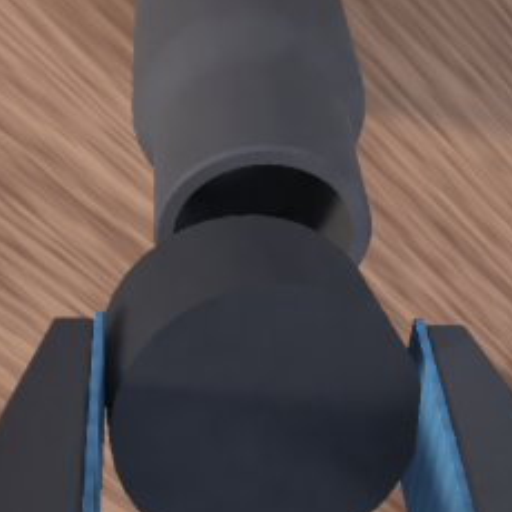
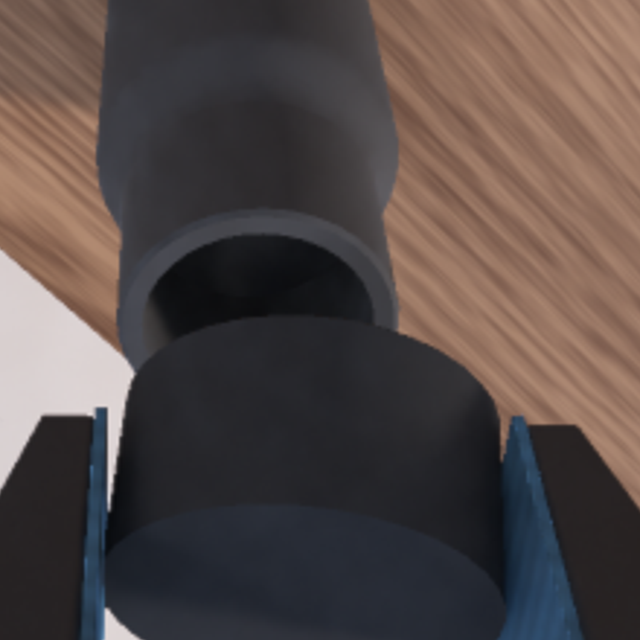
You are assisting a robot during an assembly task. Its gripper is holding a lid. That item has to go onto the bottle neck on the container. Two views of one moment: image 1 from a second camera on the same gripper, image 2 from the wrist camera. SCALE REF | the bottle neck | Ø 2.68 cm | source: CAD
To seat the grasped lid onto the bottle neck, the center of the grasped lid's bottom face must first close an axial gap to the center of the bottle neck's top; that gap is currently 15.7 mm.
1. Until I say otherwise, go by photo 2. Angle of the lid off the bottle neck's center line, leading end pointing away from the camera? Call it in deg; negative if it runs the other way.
-14
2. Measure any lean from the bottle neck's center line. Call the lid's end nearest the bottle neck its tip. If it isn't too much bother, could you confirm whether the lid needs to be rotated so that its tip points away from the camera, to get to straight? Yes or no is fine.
Yes
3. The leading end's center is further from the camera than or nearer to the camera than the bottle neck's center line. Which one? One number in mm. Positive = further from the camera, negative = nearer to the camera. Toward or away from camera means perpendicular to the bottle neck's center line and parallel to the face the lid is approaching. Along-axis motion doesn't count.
-2.2
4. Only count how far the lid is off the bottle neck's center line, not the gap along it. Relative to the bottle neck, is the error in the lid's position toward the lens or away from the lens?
Toward the lens
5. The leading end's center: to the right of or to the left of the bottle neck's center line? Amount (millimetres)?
4.0 mm right
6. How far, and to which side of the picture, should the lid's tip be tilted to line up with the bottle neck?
8° to the left
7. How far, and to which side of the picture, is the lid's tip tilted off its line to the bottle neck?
8° to the right
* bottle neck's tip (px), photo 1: (262, 236)
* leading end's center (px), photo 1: (238, 342)
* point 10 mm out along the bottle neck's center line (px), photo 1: (268, 291)
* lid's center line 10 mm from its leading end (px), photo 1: (255, 390)
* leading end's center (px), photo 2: (310, 422)
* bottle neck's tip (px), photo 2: (257, 326)
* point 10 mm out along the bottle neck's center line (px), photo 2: (262, 398)
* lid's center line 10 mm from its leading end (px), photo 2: (303, 527)
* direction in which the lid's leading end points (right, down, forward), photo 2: [0.12, -0.75, 0.65]
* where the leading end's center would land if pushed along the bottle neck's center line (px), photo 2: (298, 305)
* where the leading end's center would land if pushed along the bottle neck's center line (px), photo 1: (231, 252)
